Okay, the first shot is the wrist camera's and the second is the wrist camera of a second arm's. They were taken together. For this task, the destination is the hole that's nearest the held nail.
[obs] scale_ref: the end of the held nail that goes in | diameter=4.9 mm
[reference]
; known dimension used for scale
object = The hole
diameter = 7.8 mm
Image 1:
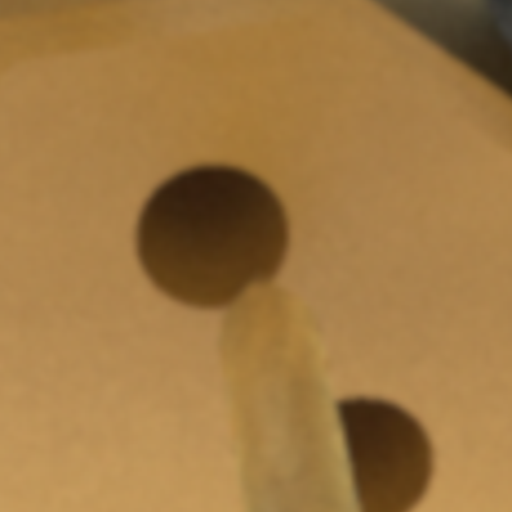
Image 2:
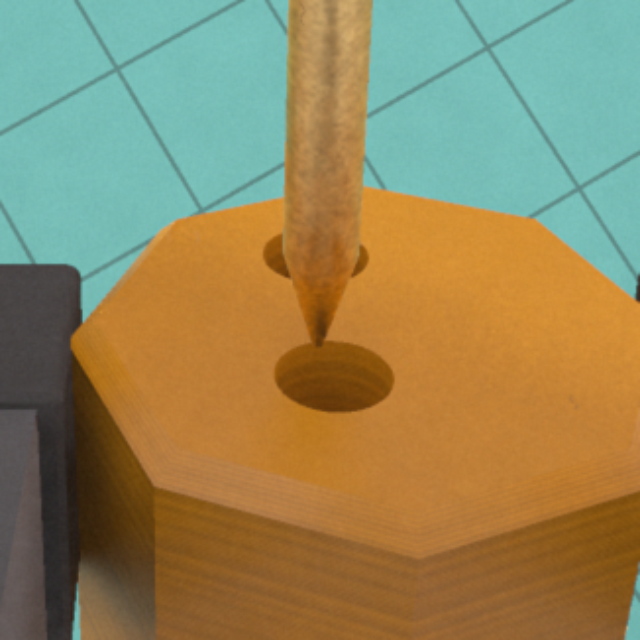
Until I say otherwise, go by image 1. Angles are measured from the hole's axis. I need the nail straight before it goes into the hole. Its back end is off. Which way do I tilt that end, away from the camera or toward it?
Away from the camera.

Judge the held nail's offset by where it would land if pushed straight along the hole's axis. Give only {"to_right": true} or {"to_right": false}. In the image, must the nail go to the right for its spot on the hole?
{"to_right": false}

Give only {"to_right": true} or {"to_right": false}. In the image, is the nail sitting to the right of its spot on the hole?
{"to_right": true}

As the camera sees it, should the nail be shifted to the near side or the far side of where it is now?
the near side

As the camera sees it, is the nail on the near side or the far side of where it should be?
the far side
